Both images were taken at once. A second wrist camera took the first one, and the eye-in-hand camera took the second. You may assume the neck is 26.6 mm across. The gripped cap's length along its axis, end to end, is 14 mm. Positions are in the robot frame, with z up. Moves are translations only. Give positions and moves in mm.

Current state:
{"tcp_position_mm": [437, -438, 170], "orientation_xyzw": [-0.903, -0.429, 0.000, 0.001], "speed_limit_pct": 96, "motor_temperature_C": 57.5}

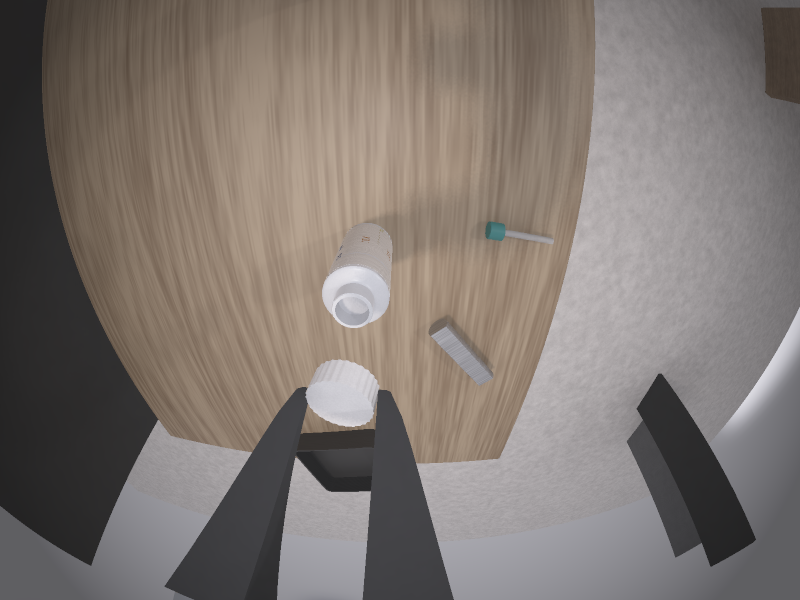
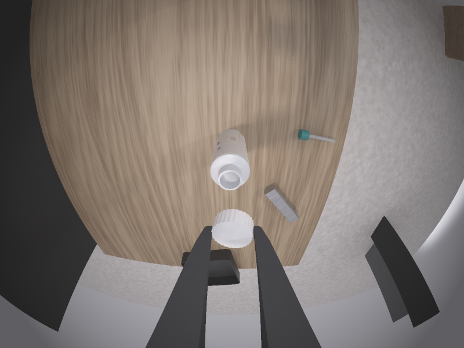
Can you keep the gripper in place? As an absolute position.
[437, -438, 170]
